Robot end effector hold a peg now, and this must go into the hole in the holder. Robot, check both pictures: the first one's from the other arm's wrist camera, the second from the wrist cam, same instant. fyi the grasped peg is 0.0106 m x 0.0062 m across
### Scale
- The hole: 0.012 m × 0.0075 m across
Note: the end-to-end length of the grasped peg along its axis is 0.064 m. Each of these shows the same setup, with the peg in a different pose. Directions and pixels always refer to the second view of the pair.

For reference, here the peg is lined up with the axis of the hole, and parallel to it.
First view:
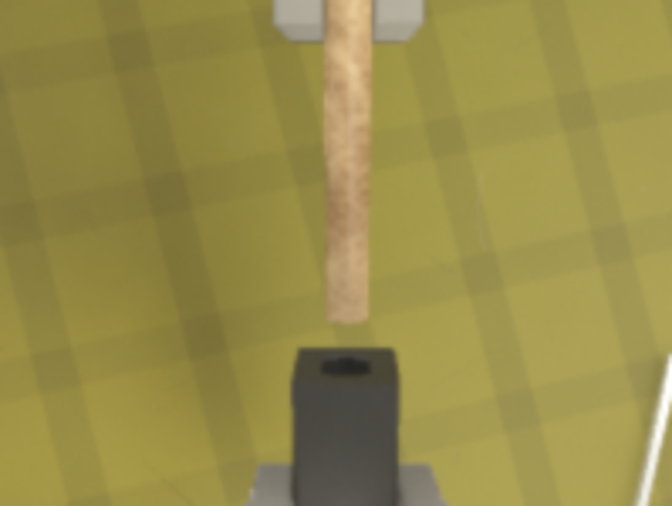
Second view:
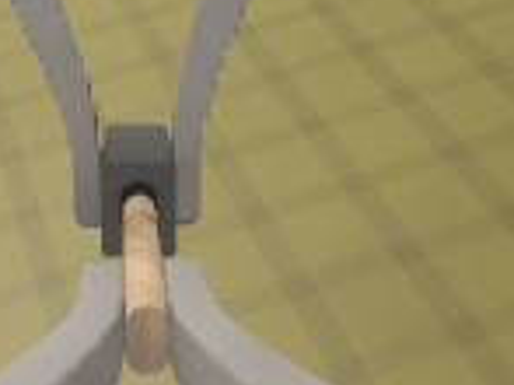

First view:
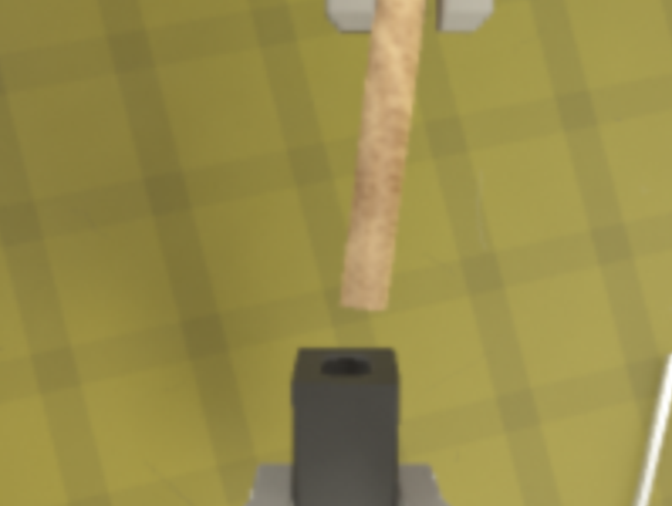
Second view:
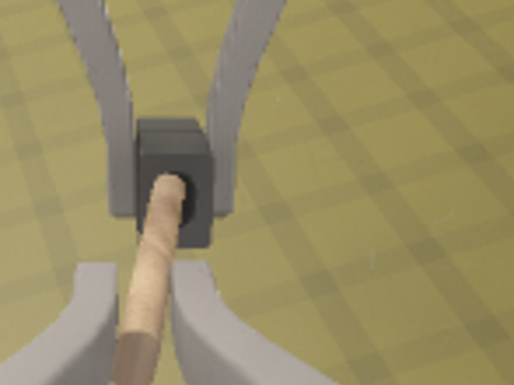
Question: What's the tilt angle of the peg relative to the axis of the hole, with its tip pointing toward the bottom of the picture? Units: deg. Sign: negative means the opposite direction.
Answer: -7
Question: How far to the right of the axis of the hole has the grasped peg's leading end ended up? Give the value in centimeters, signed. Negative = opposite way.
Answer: -0.25
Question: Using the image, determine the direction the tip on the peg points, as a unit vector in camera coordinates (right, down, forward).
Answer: [0.10, -0.45, 0.89]

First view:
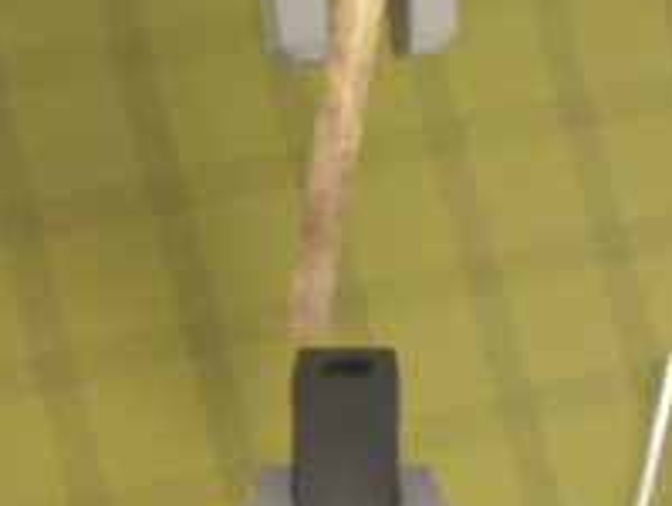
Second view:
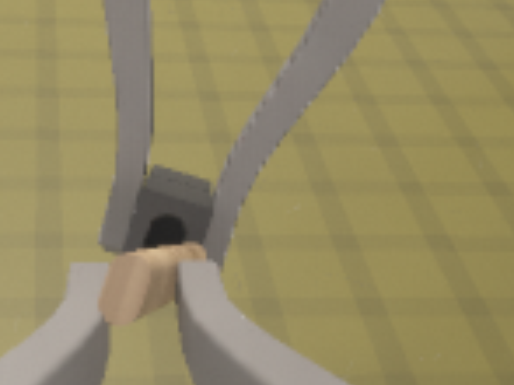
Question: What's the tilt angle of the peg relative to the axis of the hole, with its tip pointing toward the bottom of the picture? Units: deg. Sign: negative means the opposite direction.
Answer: 9
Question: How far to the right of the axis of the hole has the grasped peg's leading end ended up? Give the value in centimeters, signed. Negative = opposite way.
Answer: 0.52
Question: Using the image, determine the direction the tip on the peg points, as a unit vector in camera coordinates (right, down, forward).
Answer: [0.19, -0.07, 0.98]
